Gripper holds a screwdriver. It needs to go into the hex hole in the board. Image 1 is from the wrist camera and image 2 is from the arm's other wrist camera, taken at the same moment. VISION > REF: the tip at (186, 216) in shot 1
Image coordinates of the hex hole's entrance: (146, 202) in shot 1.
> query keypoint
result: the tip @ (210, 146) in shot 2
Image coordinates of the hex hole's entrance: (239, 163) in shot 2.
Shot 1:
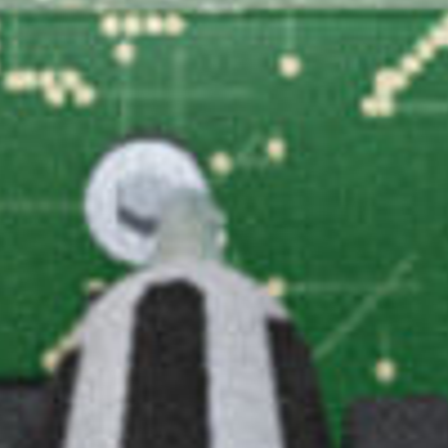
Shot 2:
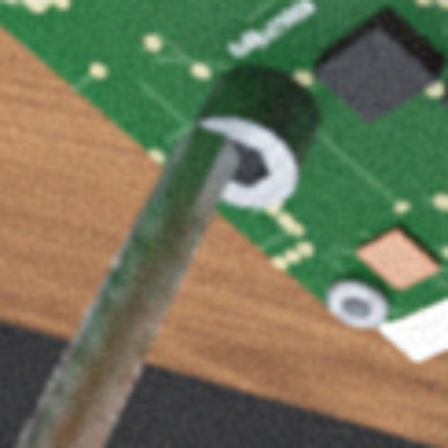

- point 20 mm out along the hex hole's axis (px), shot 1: (140, 260)
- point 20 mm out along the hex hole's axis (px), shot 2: (163, 322)
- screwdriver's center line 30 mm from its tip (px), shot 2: (83, 398)
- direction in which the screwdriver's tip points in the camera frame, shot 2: [0.43, -0.64, 0.64]
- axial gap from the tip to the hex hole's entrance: 1.6 mm
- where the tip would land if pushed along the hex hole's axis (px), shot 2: (216, 134)
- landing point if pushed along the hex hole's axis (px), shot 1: (186, 212)
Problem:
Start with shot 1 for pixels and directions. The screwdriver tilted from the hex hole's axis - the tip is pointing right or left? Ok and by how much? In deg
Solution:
0°
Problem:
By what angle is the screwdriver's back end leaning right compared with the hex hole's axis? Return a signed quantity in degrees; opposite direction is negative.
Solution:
0
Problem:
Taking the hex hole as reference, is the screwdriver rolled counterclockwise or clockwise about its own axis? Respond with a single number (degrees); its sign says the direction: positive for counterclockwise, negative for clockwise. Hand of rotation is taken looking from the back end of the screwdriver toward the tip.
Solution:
0
